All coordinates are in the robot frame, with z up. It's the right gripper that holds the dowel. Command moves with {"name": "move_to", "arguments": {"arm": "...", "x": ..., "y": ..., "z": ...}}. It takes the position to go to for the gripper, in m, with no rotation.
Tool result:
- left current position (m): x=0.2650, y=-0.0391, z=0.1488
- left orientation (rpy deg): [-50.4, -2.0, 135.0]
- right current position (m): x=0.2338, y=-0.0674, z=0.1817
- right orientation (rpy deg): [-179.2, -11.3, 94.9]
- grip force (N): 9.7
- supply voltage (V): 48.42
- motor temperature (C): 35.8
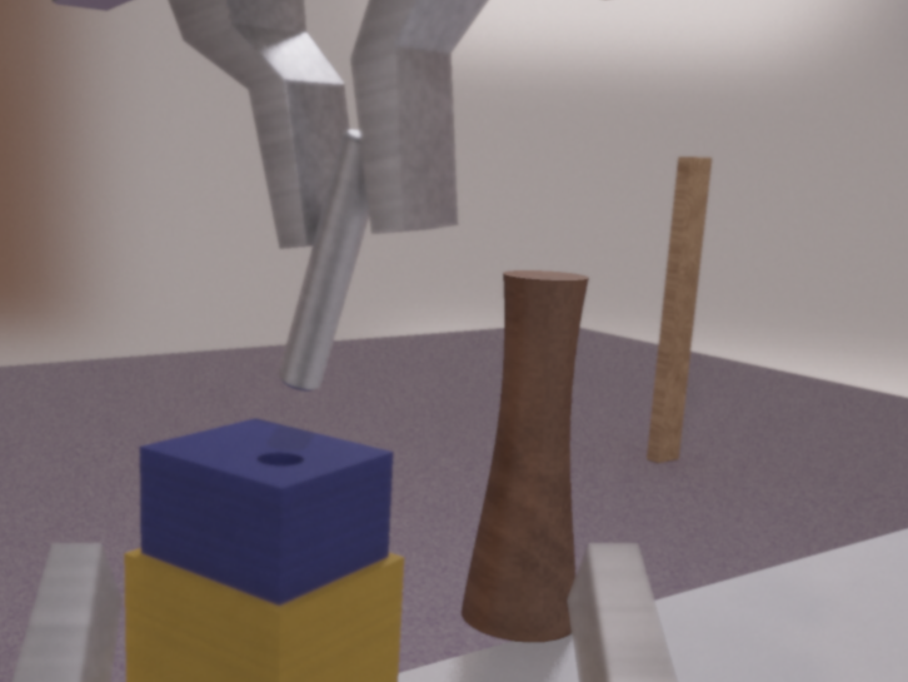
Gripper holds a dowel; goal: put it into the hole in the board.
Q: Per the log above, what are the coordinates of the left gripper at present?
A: x=0.2650, y=-0.0391, z=0.1488
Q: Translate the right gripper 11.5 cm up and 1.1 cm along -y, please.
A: {"name": "move_to", "arguments": {"arm": "right", "x": 0.2338, "y": -0.0784, "z": 0.2967}}
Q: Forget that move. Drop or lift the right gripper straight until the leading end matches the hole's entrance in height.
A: {"name": "move_to", "arguments": {"arm": "right", "x": 0.2338, "y": -0.0674, "z": 0.1693}}
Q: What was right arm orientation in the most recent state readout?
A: [-179.2, -11.3, 94.9]
